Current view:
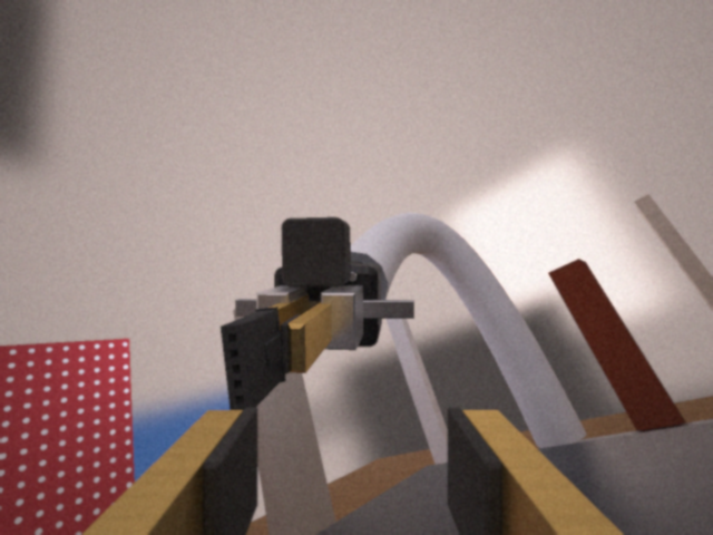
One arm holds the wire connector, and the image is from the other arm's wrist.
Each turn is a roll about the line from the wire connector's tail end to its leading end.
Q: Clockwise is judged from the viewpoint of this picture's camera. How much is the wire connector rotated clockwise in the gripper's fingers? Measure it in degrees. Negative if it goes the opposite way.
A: -5.8
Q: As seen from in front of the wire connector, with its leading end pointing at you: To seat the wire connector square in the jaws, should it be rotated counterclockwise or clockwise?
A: Clockwise
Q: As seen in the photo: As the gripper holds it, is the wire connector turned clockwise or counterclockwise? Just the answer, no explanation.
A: Counterclockwise
